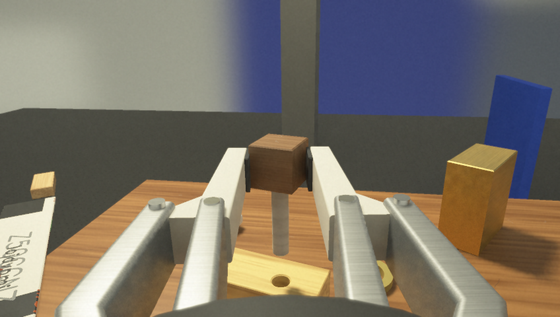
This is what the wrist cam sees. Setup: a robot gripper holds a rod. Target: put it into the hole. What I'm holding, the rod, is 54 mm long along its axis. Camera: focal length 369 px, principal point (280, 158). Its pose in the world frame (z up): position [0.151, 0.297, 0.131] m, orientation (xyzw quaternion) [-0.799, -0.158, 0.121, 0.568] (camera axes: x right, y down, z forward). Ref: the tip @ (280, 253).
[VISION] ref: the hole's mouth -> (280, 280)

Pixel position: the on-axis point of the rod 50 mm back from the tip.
(279, 150)
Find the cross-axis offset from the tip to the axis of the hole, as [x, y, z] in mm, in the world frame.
[-0.4, 0.4, 0.0]
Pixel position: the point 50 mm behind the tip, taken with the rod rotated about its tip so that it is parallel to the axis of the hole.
(279, 150)
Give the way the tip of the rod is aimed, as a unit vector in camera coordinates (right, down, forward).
[0.01, 0.95, 0.32]
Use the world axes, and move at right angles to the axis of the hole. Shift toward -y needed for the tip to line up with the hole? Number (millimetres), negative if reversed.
-0.4
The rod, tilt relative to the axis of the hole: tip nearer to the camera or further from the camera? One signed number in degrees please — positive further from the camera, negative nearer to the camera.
0
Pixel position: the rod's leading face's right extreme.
(286, 253)
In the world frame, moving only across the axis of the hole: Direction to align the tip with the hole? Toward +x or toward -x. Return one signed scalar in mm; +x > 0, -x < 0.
-0.4
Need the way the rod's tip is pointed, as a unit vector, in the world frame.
[0.00, 0.00, -1.00]
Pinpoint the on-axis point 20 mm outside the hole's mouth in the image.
(280, 243)
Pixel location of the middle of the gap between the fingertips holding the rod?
(278, 163)
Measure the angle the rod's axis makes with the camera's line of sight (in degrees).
57°
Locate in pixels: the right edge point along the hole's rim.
(290, 280)
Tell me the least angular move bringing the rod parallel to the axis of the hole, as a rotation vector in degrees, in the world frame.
[0, 0, 0]
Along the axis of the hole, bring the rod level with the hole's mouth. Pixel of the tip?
(281, 281)
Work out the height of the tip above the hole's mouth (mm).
15.2 mm
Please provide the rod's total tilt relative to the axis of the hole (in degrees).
0°
